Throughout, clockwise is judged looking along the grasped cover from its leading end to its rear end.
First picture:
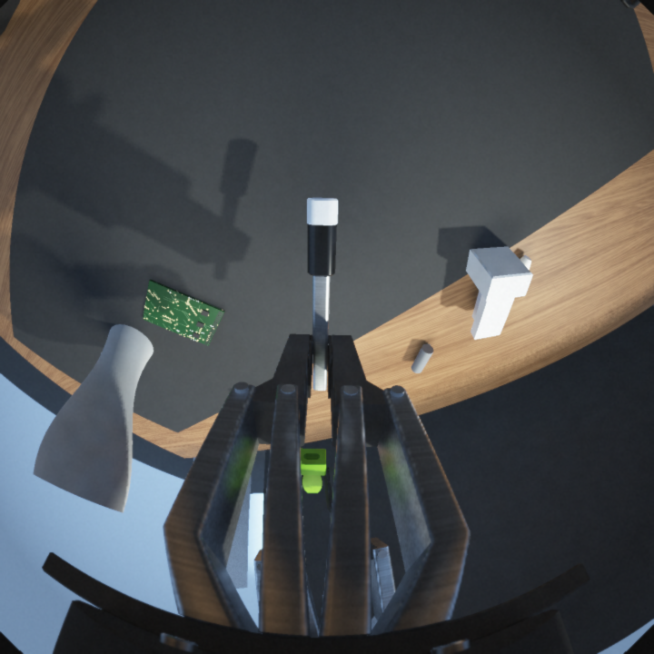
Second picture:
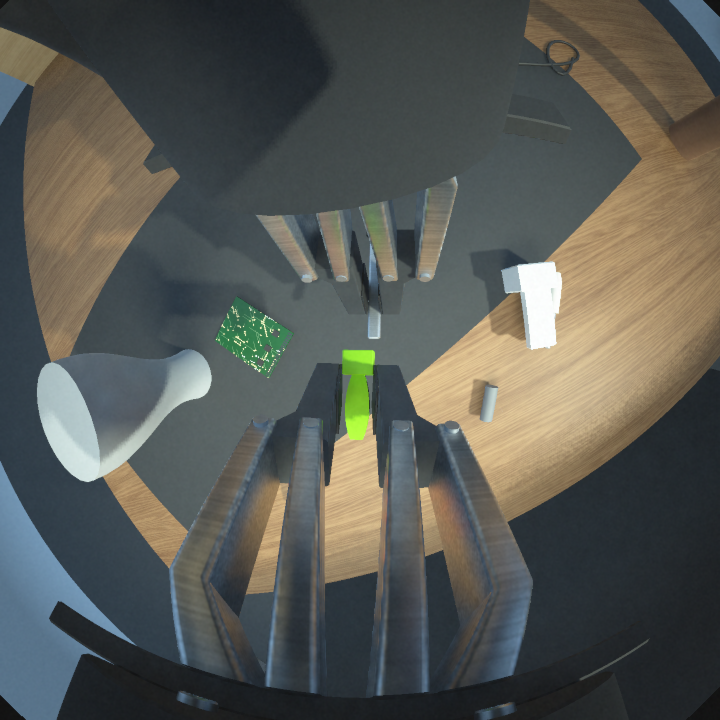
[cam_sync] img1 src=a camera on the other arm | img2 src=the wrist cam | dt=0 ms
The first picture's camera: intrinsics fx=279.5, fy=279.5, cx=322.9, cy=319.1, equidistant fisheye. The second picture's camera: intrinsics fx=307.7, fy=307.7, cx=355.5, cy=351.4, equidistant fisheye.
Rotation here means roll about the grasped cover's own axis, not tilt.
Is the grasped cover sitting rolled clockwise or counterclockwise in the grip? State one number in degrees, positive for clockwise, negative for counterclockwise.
7
